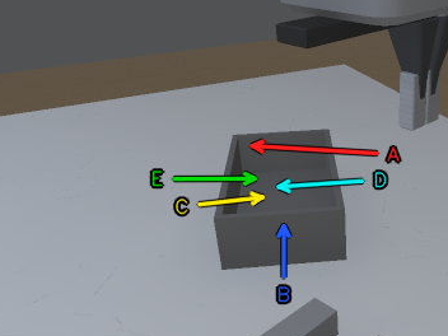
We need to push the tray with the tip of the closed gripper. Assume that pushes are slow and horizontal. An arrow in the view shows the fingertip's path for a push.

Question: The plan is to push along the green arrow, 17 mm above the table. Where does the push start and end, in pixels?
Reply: From [174, 178] to [254, 178]

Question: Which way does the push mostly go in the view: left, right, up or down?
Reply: right

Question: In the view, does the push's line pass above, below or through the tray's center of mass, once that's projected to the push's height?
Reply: Above it

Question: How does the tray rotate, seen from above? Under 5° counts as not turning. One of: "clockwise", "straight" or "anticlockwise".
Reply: clockwise
